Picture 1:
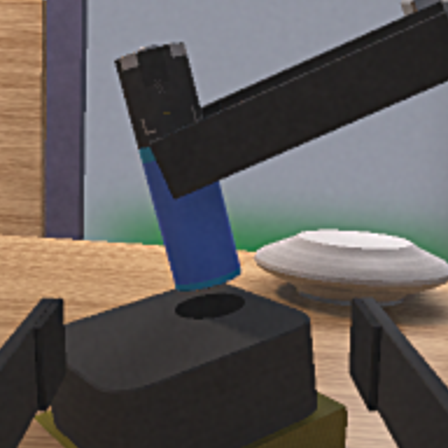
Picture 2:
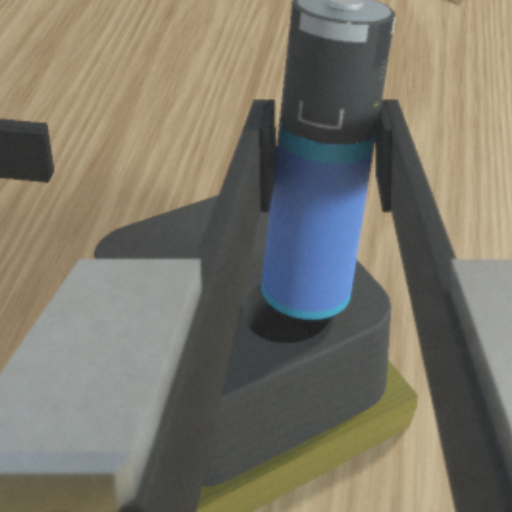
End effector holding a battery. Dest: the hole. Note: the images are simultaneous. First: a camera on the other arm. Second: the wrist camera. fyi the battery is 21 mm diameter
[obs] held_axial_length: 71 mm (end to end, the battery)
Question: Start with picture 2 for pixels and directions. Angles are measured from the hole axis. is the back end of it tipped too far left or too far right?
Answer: right
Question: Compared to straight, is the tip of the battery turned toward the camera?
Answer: Yes
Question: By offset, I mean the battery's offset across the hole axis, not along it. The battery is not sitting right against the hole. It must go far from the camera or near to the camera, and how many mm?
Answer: Far from the camera, by 1.0 mm.
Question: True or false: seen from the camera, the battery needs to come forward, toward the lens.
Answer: False
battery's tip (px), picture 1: (209, 281)
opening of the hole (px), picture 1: (209, 305)
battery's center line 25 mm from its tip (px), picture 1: (188, 202)
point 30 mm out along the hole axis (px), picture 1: (197, 210)
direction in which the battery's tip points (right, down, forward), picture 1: [0.25, 0.95, 0.21]
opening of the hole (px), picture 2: (287, 308)
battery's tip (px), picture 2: (305, 291)
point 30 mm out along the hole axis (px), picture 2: (285, 209)
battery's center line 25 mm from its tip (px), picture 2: (318, 199)
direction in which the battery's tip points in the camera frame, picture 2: [-0.12, 0.92, 0.38]
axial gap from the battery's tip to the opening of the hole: 6.4 mm
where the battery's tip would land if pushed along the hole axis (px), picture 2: (306, 310)
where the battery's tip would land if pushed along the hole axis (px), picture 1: (211, 300)
